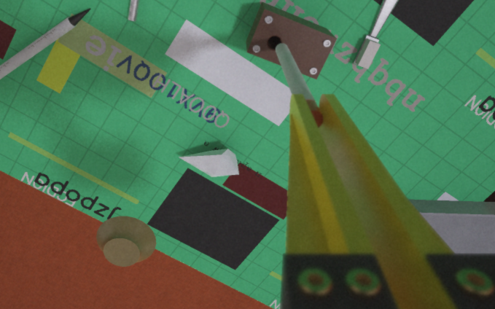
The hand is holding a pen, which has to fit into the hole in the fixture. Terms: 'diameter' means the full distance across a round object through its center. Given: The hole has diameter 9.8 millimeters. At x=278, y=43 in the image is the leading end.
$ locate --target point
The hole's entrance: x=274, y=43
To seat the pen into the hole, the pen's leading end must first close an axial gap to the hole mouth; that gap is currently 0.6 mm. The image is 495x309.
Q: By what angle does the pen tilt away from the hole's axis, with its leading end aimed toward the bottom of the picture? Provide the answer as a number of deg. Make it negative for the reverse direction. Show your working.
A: Leading end at x=278, y=43
50 mm back along its center line: x=287, y=62
If it were straight, that would be at x=286, y=62
The difference has a component of 0.2 px toward the top of the picture
At about 1.6 px/mm, that's 0.2 / 1.6 = 0.1 mm
Its rear end leans asin(0.1 / 50) = 0° that way
Answer: 0

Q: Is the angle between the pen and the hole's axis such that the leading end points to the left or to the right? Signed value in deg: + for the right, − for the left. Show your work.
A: Leading end at x=278, y=43
50 mm back along its center line: x=287, y=62
If it were straight, that would be at x=286, y=62
The difference has a component of 1.0 px to the right
At about 1.65 px/mm, that's 1.0 / 1.65 = 0.6 mm
Its rear end leans asin(0.6 / 50) = 1° that way, so its leading end points to the left
Answer: -1
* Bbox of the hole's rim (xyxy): [267, 36, 281, 49]
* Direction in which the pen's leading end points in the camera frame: [-0.01, -0.40, 0.92]
